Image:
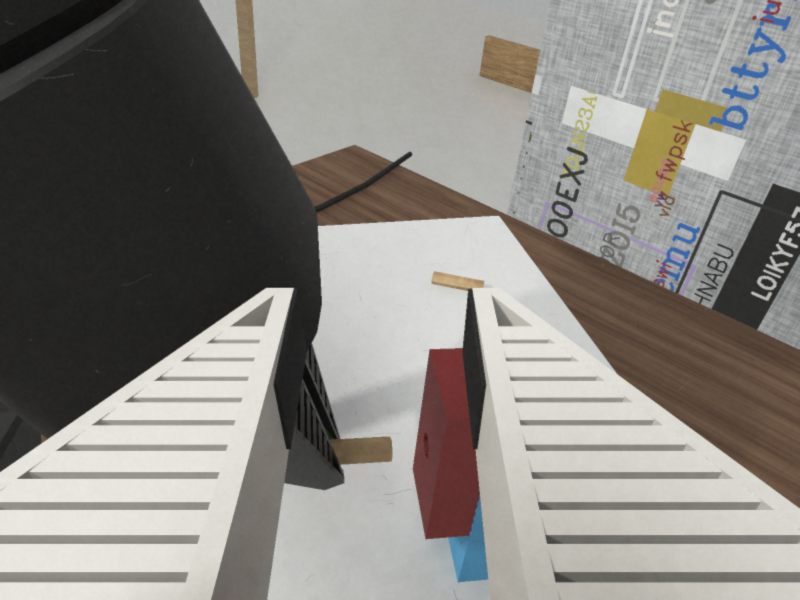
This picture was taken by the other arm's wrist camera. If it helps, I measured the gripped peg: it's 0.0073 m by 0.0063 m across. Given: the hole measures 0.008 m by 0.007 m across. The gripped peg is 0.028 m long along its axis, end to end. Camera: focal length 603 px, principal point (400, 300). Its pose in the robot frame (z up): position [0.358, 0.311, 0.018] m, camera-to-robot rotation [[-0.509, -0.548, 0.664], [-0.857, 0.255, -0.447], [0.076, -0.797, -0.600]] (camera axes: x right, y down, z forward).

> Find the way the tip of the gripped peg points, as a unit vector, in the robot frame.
[-0.39, -0.92, 0.00]
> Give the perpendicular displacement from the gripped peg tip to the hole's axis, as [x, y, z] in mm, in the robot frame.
[0.0, 0.0, 0.7]
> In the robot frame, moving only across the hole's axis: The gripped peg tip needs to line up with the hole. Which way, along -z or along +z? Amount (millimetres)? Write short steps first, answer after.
Move toward the bottom of the picture ≈ -0.4 mm, along [-0.72, 0.30, -0.63]
Move to the far side ≈ -0.5 mm, along [0.58, -0.24, -0.78]
z: -0.4 × -0.63 + -0.5 × -0.78 = 0.6 mm
Answer: 0.6 mm +z
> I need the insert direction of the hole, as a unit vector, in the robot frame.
[-0.39, -0.92, 0.00]
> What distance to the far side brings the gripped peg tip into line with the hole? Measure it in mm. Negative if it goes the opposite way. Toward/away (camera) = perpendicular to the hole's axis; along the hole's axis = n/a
-0.5
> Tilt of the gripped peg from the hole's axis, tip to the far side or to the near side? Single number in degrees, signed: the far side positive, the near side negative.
0
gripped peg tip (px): (390, 448)
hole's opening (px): (426, 445)
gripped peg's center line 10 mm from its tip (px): (356, 450)
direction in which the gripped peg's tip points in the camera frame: [0.99, -0.02, 0.15]
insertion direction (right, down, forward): [0.99, -0.02, 0.15]
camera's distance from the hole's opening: 18.1 cm
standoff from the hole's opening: 10.4 mm
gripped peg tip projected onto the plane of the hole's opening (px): (425, 446)
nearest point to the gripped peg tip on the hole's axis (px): (391, 447)
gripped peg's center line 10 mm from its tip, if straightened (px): (356, 450)
